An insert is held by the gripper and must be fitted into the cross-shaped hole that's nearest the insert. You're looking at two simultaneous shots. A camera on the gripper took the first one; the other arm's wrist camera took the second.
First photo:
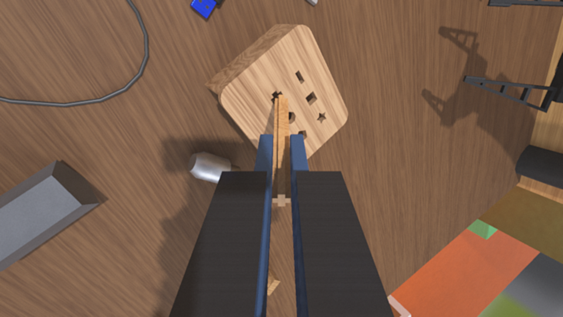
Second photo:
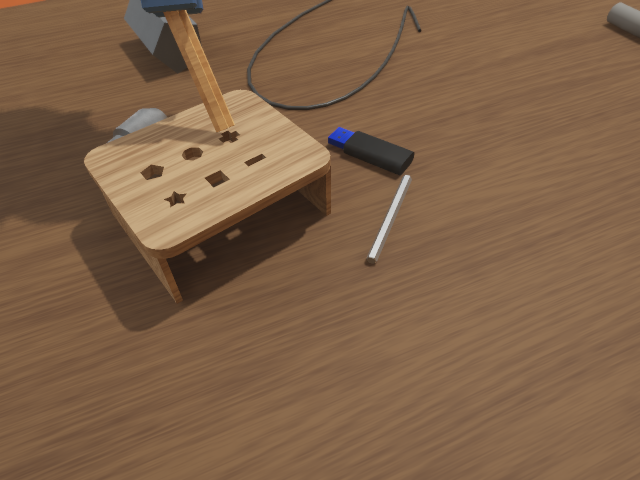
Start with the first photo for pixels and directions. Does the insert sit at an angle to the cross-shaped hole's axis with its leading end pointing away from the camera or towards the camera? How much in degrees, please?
away, 19°

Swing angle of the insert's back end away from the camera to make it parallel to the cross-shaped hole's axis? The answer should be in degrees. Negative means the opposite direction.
19

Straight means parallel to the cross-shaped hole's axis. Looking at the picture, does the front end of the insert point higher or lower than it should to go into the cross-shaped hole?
higher

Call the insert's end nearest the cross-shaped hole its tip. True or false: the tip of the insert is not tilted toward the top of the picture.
False

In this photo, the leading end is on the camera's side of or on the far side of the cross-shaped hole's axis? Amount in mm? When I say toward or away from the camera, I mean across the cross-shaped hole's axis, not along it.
far side, 1 mm

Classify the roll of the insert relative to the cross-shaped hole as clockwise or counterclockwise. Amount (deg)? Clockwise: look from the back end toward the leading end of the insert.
clockwise, 29°

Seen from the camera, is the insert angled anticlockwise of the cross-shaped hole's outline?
No
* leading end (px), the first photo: (281, 100)
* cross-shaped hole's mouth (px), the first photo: (277, 97)
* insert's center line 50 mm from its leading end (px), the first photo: (281, 147)
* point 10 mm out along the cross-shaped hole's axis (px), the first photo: (284, 100)
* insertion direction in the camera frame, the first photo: [-0.49, -0.38, 0.78]
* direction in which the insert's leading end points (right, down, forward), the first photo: [0.00, -0.68, 0.73]
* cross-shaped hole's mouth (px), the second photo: (229, 136)
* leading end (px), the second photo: (225, 128)
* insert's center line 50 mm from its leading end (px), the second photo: (177, 18)
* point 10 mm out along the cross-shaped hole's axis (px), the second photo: (225, 118)
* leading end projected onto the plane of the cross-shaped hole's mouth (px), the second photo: (227, 137)
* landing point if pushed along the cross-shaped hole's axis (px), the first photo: (277, 98)
